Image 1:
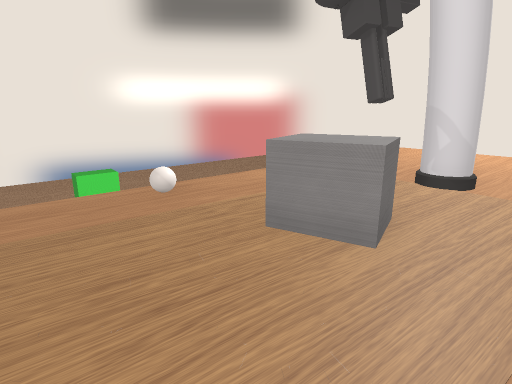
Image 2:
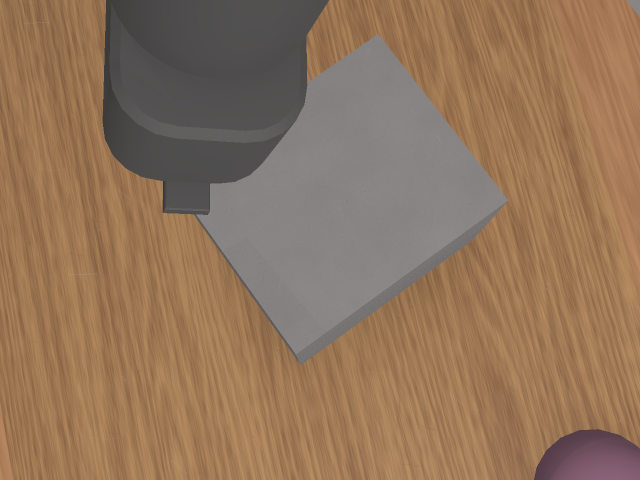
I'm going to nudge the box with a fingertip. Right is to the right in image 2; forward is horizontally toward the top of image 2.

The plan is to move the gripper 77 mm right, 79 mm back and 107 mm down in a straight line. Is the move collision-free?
No.
